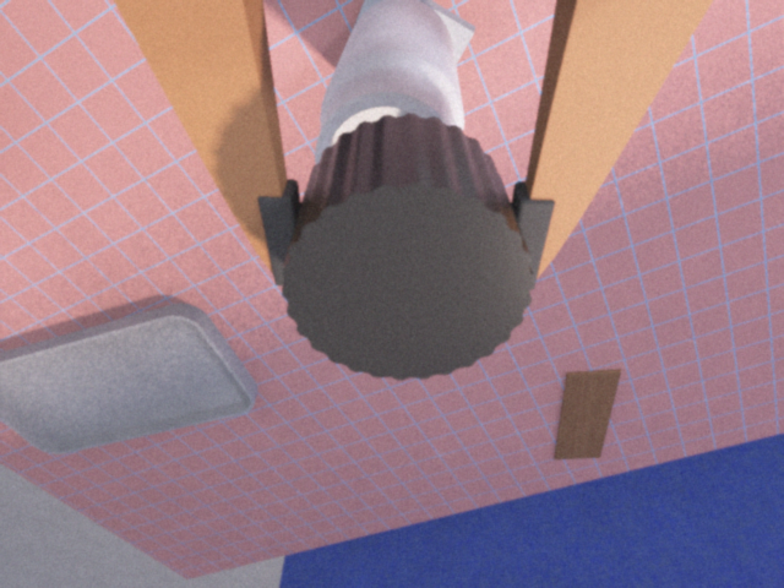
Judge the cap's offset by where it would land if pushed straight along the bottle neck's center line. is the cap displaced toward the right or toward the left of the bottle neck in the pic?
toward the right
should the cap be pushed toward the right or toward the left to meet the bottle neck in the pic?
toward the left
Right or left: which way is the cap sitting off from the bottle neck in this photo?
right
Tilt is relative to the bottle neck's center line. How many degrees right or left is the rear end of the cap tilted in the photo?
3° right.
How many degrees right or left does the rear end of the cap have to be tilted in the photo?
3° left.
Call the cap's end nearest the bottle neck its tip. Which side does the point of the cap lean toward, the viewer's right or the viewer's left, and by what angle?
The viewer's left, 3°
